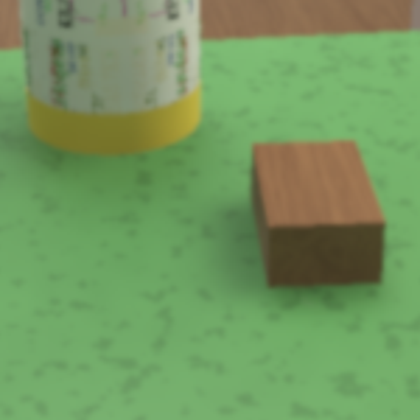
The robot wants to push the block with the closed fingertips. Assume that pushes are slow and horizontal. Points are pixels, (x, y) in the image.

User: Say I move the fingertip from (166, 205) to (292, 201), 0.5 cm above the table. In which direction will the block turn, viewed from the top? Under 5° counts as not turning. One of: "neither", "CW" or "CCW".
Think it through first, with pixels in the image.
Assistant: In the image, it goes mostly right.
The center of mass is at (313, 210). Projected to the push's height, it's at (313, 224).
The push's line passes above the center of mass.
Pushing right, above the center of mass, turns it clockwise.
Answer: CW
